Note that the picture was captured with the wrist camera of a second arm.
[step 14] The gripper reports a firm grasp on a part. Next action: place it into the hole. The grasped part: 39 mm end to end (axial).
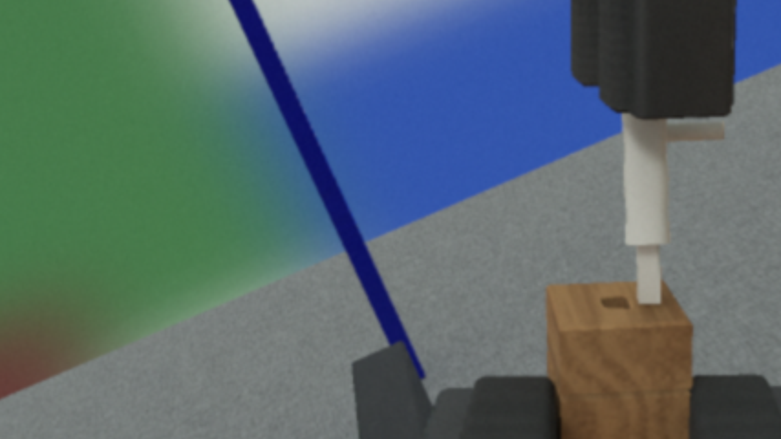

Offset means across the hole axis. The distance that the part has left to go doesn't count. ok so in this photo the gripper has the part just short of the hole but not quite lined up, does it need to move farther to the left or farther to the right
farther to the left
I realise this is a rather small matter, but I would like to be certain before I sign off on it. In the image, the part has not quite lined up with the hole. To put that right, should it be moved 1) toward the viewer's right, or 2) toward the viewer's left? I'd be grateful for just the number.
2
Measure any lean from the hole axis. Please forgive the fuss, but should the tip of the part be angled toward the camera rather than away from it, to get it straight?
No
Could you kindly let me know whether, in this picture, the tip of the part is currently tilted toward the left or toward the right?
The tip is tilted toward the right.
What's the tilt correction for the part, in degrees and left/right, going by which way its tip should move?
2° left
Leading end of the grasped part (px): [649, 301]
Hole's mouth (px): [615, 301]
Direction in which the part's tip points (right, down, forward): [0.03, 0.99, 0.10]
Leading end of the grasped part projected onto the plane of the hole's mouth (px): [649, 306]
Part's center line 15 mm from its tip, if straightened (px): [650, 174]
